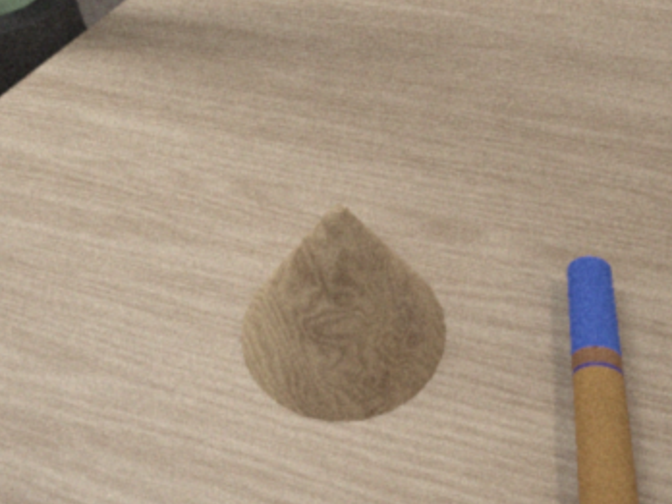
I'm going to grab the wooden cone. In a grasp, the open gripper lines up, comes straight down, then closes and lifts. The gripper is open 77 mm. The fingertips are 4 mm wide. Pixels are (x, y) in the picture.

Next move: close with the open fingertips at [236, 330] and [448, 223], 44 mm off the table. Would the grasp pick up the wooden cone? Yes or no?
No
